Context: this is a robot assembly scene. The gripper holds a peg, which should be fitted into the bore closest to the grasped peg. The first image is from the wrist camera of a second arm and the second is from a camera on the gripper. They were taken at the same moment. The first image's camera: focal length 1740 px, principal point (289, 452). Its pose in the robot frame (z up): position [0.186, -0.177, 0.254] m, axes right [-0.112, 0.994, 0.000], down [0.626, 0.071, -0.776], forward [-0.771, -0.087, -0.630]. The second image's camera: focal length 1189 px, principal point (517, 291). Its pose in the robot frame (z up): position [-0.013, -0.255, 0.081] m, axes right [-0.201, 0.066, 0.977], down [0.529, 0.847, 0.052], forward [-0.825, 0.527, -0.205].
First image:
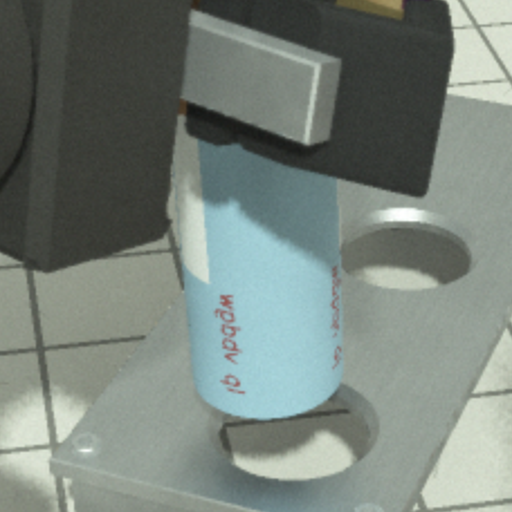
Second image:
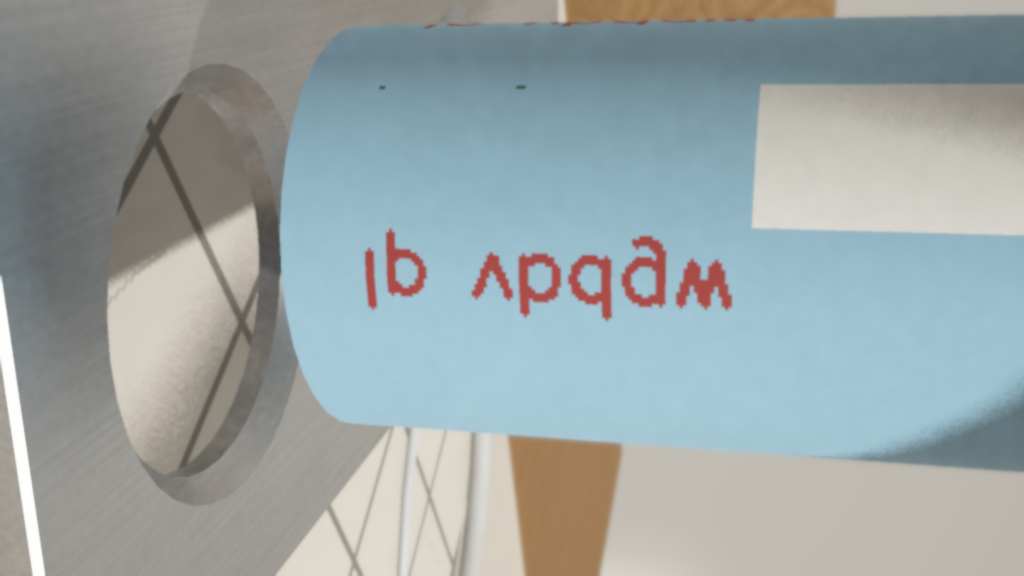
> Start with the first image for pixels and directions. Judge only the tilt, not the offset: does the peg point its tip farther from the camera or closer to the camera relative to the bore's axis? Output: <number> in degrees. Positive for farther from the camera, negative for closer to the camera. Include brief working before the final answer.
Tip at (268, 370)
30 mm back along its center line: (260, 243)
If it were straight, that would be at (266, 241)
The difference has a component of 2.6 px closer to the camera
At about 2.88 px/mm, that's 2.6 / 2.88 = 0.9 mm
Its tail end leans asin(0.9 / 30) = 2° that way, so its tip points farther from the camera
So: 2
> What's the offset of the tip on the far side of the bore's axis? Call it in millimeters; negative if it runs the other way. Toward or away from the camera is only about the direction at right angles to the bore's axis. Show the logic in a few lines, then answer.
The first image: tip at (268, 370), bore at (293, 424)
The second image: tip at (367, 226), bore at (226, 285)
Let g be the gap along the axis, d the offset away from the first image's camera, and s the offset to the right in the first image
s ≈ -5.0 mm
In the first image it looks 10.6 mm out along the axis: 0.79 g + 0.62 d + 0.01 s = 10.6
In the second image it looks -5.0 mm across the axis (down is positive): -0.64 d + 0.77 s = -5.0
Solving: g = 12.1 mm, d = 1.8 mm
So: 1.8
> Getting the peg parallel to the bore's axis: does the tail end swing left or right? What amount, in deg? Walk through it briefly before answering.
Tip at (268, 370)
30 mm back along its center line: (260, 243)
If it were straight, that would be at (266, 241)
The difference has a component of 6.2 px left
At about 5.4 px/mm, that's 6.2 / 5.4 = 1.1 mm
Its tail end leans asin(1.1 / 30) = 2° that way, so its tip points right
So: 2° right
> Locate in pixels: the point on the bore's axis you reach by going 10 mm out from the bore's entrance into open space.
(293, 384)
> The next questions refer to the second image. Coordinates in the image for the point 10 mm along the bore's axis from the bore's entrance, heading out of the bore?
(346, 291)
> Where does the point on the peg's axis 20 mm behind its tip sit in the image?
(629, 234)
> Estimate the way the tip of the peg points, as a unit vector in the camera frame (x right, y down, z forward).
[-0.97, -0.04, 0.25]
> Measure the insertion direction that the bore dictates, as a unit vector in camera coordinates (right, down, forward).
[-0.98, -0.05, 0.21]
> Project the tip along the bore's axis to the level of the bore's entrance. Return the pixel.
(219, 220)
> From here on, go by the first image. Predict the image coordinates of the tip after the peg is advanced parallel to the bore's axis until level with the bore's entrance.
(268, 419)
